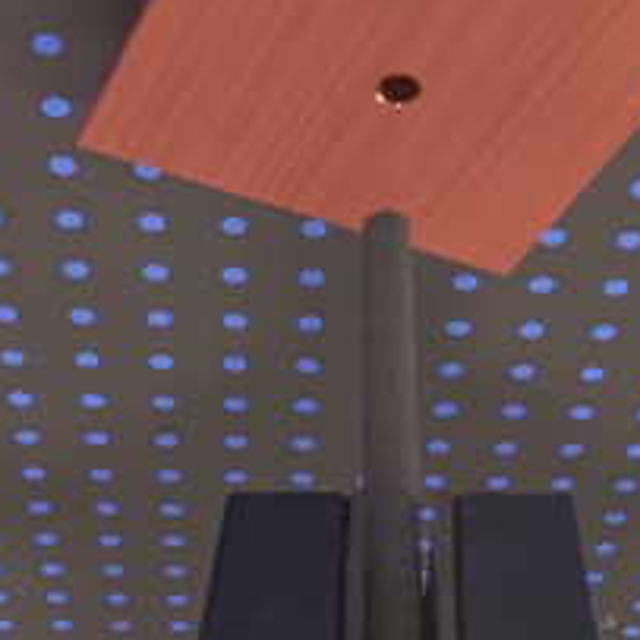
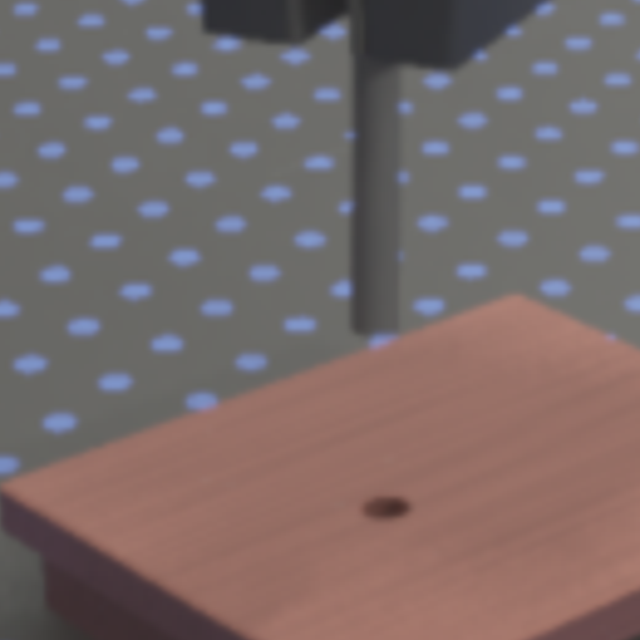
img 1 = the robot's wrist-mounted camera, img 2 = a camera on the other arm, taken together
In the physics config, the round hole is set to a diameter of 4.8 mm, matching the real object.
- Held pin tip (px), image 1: [386, 225]
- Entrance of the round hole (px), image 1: [398, 90]
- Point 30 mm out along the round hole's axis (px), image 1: [395, 348]
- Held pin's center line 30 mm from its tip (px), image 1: [392, 563]
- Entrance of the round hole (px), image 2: [385, 506]
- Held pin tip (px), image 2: [374, 327]
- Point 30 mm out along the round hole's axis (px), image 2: [376, 213]
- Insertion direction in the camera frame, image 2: [-0.02, 0.88, 0.47]
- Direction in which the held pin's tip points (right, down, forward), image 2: [-0.06, 0.89, 0.46]
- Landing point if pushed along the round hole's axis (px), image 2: [380, 500]
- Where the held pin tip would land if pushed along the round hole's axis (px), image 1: [389, 83]
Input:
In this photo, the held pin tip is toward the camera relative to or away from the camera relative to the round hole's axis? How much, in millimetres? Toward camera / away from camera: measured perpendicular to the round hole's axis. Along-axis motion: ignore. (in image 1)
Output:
Toward, 1.0 mm
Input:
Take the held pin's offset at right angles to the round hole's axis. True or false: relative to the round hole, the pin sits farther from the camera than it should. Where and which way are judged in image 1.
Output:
False
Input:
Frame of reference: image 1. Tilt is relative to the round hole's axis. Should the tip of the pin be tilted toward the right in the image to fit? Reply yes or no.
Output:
yes
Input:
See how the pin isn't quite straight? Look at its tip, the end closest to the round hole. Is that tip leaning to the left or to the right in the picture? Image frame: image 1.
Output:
Left
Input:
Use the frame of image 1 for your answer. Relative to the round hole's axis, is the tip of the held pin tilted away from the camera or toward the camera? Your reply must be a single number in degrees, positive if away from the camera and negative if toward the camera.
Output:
0.9
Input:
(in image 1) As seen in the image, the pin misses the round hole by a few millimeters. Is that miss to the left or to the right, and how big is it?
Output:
To the left, 1.0 mm
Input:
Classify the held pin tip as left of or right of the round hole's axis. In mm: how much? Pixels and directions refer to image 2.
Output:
Left, 0.5 mm
